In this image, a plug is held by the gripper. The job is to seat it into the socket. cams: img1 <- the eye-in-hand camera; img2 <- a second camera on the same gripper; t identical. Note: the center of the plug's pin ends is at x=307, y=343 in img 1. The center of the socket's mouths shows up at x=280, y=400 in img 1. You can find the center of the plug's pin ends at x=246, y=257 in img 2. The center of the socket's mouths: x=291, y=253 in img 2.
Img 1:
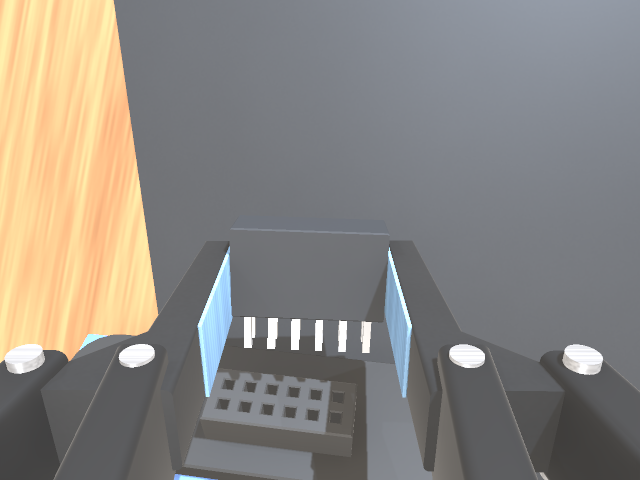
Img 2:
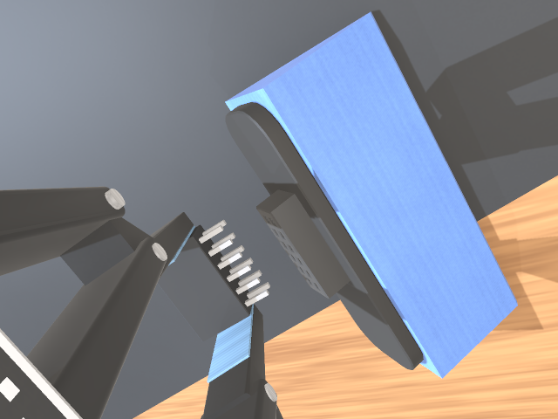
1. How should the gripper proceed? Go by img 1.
Tilt the plug's back end 4° left and 25° towards the camera, pivoting on its leading end. Turn it 6° clockwise, as seen from its back end. Shift the plug 6.8 mm left and 6.7 mm towards the camera. Then push it straight in.
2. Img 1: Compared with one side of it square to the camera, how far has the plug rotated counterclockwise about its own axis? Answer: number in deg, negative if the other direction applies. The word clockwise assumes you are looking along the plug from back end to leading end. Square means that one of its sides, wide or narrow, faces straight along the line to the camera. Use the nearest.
-2
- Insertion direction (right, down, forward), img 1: [0.01, 0.73, 0.68]
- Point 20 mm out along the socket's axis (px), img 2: x=240, y=294
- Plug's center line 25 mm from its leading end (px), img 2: x=183, y=293
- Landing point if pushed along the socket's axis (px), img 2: x=273, y=235
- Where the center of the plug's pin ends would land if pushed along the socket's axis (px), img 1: x=308, y=372
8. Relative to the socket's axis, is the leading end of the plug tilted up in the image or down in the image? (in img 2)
Down
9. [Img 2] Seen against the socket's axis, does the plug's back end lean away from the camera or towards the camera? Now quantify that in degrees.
Away, 24°
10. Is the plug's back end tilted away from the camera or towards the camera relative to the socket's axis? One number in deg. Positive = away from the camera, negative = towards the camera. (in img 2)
24
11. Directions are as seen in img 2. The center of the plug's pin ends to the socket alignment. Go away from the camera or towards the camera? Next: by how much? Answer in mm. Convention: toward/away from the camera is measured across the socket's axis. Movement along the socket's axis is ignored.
Towards, 5.5 mm
